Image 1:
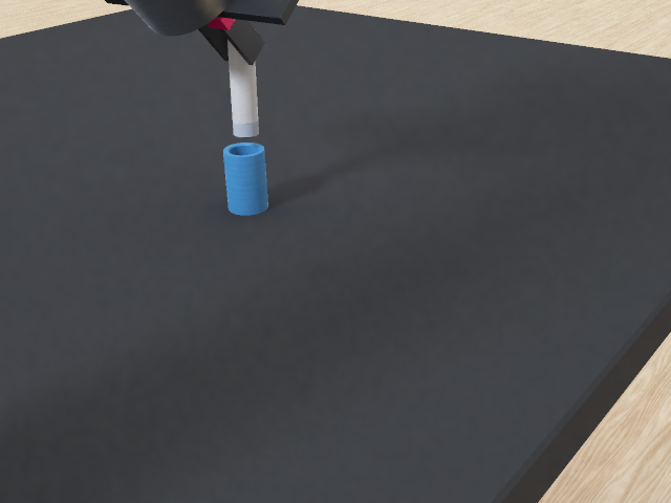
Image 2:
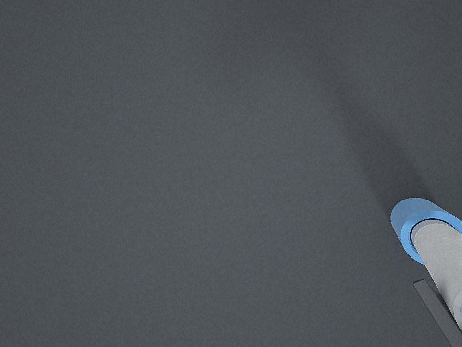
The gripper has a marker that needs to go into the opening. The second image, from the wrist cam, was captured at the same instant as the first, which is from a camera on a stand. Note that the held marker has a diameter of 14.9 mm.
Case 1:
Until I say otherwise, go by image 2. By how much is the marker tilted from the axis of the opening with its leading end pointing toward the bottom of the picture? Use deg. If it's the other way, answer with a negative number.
1.5
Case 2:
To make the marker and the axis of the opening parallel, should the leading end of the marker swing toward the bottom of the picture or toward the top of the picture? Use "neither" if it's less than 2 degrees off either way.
neither
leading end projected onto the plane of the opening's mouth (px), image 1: [247, 147]
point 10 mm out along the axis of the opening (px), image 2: [441, 246]
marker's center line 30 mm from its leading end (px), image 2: [456, 263]
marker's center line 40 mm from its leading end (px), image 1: [242, 66]
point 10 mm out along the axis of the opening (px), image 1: [242, 133]
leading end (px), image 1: [246, 135]
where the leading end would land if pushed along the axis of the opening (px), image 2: [428, 232]
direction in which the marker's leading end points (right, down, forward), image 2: [0.47, -0.03, 0.88]
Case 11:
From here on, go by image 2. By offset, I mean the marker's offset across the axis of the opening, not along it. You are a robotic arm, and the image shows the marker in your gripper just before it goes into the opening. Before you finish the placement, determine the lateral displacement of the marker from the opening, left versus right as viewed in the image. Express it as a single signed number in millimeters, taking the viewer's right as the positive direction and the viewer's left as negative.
-2 mm
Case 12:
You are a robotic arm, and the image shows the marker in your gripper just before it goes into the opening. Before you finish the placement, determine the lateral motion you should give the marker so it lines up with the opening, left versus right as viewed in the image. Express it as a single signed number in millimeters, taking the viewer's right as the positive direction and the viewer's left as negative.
+2 mm
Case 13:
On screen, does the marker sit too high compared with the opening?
Yes
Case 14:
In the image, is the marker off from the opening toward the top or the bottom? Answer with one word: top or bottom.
top
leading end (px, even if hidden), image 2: [433, 237]
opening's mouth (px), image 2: [434, 239]
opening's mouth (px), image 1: [243, 149]
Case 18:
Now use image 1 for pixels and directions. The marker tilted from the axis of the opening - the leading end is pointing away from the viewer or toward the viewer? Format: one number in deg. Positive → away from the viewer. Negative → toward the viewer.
-2.6
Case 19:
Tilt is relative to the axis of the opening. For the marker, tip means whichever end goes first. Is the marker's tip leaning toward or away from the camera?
It's leaning toward the camera.
